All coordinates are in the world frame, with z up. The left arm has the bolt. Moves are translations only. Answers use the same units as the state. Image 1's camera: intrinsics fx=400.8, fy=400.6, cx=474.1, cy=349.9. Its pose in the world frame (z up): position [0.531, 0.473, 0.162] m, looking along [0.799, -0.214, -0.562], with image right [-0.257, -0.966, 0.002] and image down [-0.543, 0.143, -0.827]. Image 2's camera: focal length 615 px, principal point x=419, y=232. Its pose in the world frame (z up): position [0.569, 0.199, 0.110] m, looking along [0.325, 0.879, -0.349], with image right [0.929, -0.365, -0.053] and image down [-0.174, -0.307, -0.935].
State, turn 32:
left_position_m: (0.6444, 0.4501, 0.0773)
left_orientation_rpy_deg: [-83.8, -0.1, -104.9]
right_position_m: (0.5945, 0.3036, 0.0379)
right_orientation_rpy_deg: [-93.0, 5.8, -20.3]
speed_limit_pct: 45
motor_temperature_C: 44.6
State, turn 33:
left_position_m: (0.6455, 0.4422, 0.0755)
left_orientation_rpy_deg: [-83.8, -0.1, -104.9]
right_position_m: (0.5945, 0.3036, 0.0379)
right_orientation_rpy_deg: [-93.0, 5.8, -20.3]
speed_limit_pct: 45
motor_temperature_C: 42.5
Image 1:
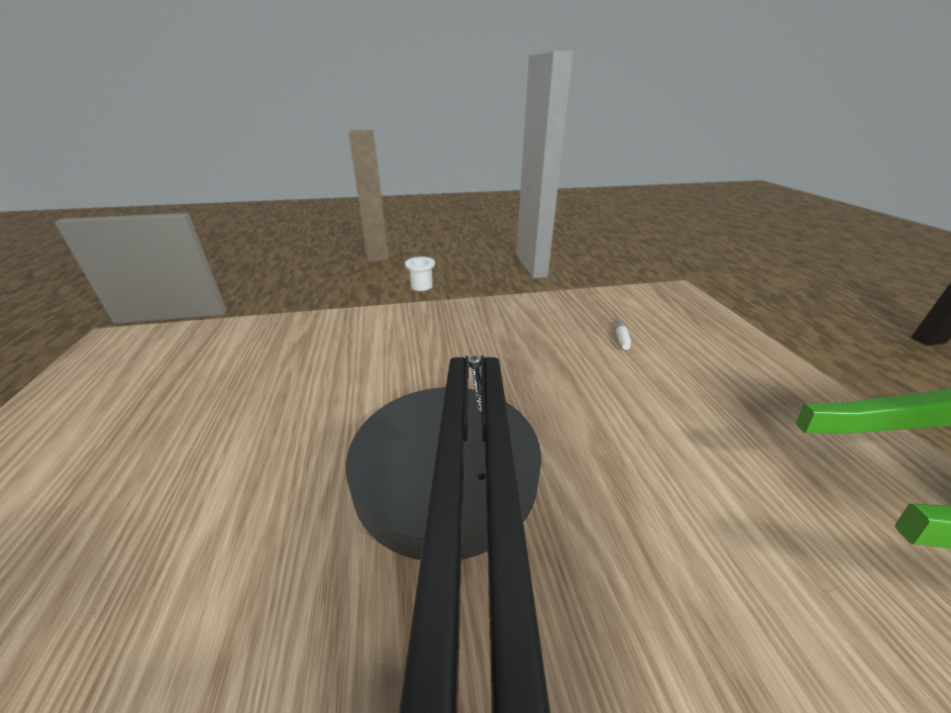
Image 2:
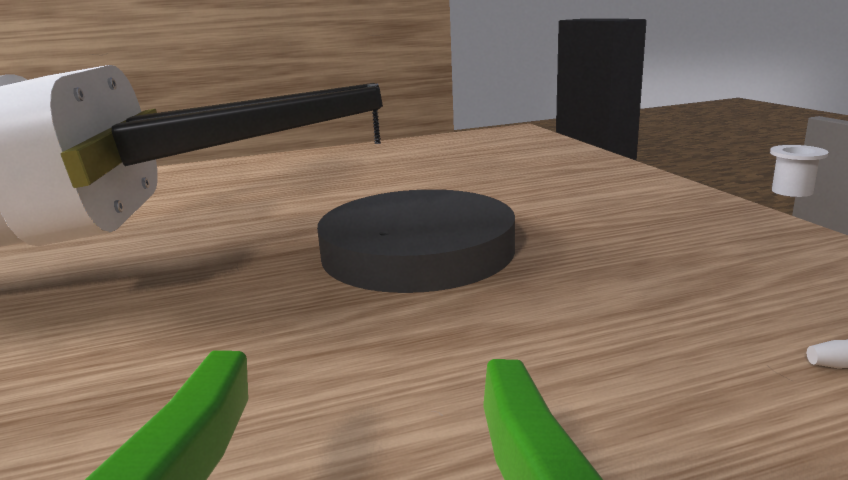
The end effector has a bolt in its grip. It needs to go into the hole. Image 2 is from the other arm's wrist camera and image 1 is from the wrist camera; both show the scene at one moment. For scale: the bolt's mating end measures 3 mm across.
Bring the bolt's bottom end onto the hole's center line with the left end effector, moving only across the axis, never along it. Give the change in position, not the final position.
(-0.0004, -0.0004, 0.0000)
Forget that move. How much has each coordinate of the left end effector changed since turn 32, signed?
(0.0011, -0.0079, -0.0018)
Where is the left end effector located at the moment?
(0.6455, 0.4422, 0.0755)
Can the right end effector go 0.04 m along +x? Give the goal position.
(0.6345, 0.3036, 0.0379)
